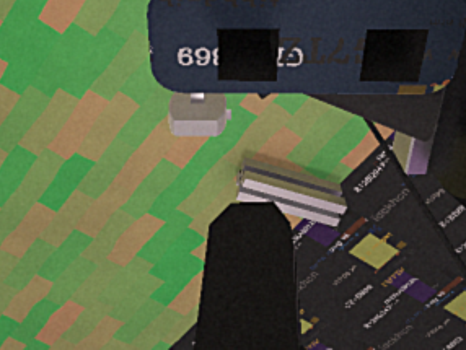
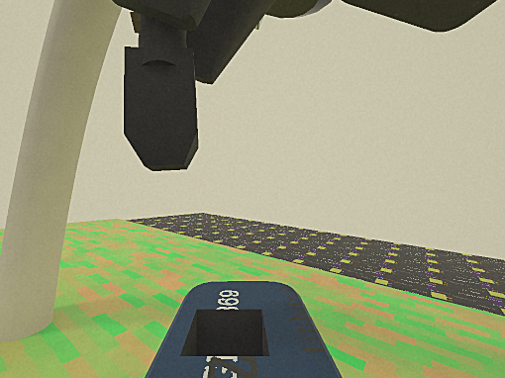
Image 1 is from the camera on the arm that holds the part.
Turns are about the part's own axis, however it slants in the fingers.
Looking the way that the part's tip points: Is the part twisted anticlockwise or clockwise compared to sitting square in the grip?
Anticlockwise
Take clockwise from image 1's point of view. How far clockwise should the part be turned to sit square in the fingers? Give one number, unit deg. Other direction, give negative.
+9
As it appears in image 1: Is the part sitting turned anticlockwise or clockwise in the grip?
Anticlockwise
